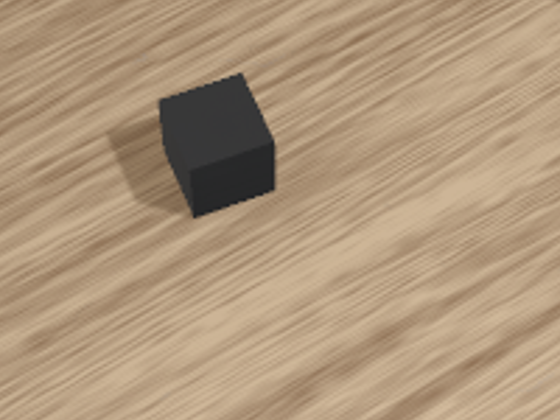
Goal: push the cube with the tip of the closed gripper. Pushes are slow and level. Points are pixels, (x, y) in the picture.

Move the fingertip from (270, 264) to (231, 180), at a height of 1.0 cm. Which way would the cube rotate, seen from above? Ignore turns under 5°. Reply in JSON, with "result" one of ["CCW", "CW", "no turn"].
{"result": "no turn"}
